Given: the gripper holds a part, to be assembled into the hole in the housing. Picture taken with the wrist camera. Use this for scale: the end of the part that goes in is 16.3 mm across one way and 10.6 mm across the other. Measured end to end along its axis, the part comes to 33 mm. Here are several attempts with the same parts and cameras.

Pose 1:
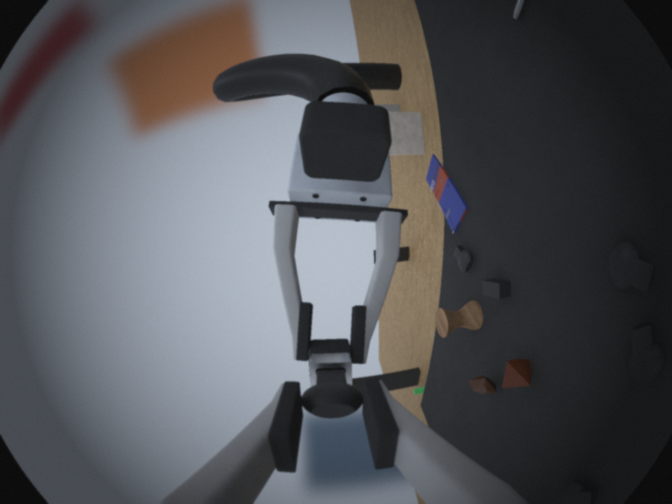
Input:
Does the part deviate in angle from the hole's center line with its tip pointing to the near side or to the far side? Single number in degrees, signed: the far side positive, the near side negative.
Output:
0

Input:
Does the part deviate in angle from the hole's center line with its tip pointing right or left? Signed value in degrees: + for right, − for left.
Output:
0

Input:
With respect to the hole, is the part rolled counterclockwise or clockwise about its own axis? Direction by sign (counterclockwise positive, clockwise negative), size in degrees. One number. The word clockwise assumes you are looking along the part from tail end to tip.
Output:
0
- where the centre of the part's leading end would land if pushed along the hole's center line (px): (331, 376)

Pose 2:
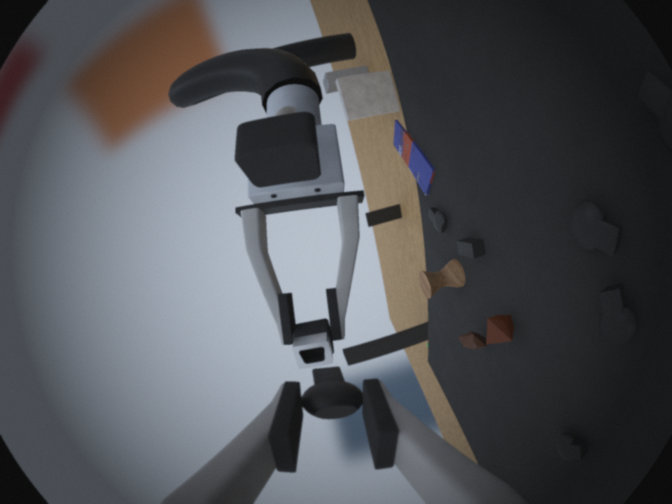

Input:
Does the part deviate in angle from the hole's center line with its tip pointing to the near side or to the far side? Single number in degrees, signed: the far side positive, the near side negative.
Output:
2

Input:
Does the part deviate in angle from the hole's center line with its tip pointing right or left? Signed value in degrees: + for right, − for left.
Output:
-6

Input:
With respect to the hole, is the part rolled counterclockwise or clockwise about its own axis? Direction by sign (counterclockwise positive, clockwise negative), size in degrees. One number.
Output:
-10
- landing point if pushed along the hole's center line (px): (325, 351)

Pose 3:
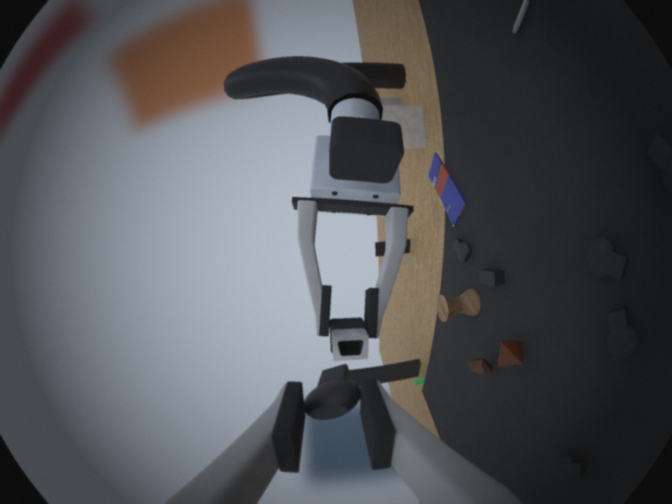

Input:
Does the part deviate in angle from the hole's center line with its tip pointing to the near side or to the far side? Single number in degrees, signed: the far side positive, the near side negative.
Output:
-4

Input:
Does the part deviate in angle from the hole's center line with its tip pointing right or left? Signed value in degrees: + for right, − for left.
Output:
11

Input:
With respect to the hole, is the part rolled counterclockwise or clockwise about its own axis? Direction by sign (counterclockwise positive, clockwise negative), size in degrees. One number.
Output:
24
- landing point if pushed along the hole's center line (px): (335, 351)

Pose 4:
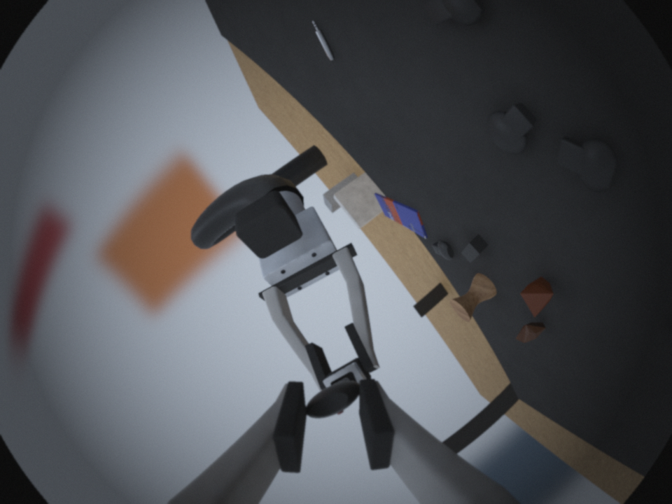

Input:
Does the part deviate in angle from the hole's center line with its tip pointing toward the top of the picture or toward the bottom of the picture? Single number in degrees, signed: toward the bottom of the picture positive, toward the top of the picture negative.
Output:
0

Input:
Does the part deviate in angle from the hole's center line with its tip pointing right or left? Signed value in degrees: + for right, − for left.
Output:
0

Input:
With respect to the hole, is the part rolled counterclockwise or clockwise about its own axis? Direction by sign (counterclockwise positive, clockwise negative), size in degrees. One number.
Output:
0
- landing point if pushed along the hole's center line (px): (345, 383)

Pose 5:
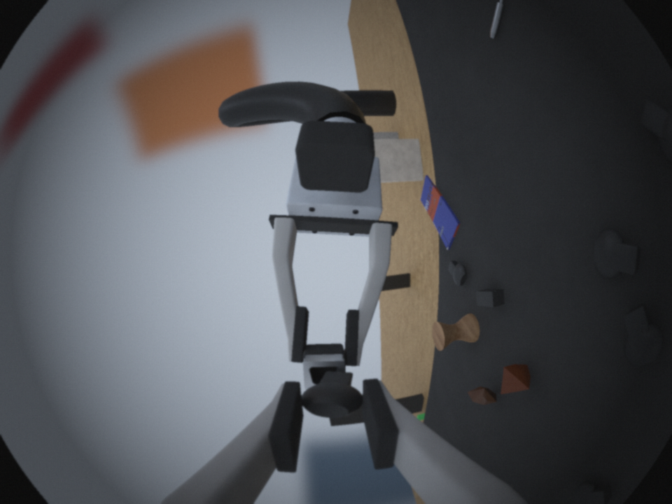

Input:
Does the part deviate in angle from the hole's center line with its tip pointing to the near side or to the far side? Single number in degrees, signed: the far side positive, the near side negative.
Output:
-4

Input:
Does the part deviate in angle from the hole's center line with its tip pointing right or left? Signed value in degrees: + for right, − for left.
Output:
13

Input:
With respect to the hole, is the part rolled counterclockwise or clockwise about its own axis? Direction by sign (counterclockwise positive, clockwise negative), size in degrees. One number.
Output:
1
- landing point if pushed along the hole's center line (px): (339, 376)

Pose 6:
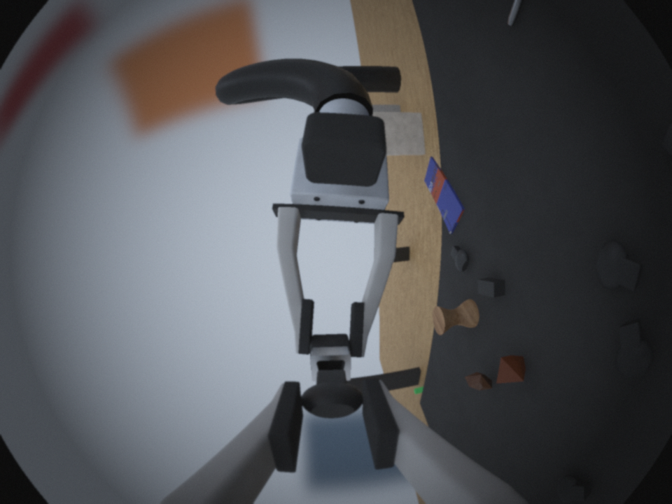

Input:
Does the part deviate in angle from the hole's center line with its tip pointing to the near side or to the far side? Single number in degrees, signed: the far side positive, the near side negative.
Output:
0

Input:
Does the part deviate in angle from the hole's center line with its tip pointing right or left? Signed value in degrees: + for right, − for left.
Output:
0

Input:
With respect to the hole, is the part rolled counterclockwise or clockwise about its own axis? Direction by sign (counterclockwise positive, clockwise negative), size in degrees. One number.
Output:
0
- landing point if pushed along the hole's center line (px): (331, 368)

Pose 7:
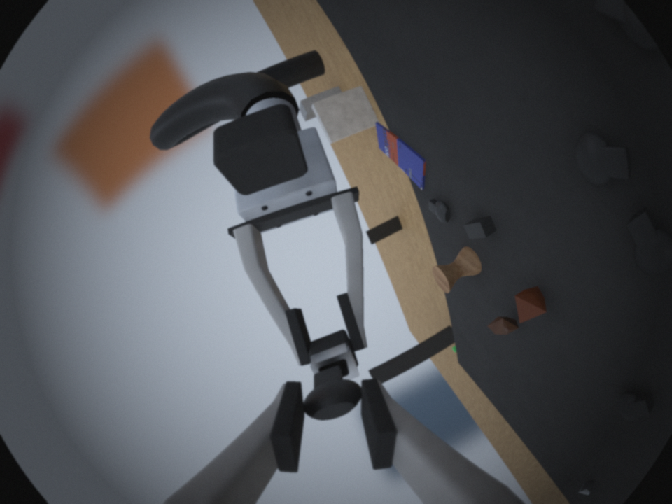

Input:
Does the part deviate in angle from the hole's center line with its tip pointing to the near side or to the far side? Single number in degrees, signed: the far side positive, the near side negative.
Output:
-2

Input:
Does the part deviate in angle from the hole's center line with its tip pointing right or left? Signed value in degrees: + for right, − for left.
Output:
-2

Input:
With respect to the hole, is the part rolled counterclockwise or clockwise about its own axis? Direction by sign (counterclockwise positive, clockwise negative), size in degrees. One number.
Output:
-1
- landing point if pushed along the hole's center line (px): (329, 373)

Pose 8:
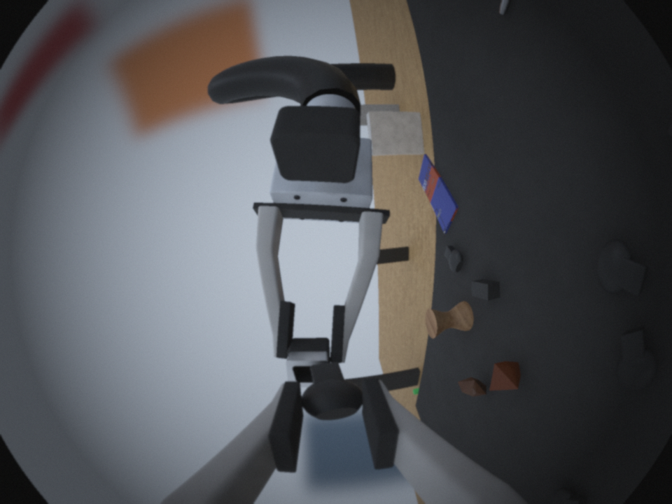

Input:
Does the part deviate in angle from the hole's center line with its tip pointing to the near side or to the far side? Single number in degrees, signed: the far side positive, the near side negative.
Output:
-13

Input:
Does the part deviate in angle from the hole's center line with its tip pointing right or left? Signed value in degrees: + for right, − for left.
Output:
-12

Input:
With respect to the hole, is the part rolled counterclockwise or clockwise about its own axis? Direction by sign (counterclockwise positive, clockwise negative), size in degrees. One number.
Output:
0
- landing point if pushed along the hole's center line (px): (324, 366)
